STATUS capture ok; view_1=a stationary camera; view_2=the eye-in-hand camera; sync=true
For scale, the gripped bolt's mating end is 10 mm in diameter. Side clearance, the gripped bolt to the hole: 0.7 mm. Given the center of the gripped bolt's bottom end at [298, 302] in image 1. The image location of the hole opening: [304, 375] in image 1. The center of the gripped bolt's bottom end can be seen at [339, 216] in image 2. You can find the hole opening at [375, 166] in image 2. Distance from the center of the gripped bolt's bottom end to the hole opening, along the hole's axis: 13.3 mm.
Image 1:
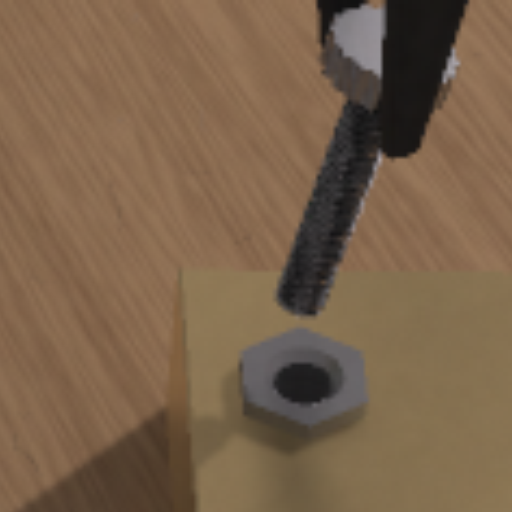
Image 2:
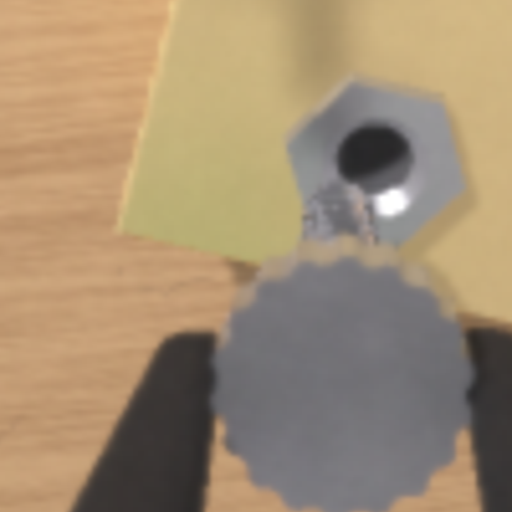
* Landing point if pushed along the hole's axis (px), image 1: [291, 355]
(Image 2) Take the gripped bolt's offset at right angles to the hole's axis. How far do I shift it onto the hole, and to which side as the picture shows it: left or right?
5.9 mm to the right
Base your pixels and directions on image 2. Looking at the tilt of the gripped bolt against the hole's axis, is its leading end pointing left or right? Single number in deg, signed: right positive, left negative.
1
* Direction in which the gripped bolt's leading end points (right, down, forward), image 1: [-0.25, 0.65, 0.72]
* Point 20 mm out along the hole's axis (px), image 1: [314, 295]
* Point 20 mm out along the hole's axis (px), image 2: [387, 239]
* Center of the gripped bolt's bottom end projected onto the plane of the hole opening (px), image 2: [334, 170]
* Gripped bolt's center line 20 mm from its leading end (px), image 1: [331, 214]
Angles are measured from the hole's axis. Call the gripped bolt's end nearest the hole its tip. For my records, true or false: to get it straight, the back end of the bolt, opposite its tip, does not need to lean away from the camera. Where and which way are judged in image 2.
False
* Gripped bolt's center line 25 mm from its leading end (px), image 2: [340, 276]
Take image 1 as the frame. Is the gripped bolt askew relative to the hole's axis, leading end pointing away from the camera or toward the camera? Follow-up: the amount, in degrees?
8 deg toward
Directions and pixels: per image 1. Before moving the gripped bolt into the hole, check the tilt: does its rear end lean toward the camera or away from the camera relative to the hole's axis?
Away
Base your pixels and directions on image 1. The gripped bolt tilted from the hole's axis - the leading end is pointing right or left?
Left
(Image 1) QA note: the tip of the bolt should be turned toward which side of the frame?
Right
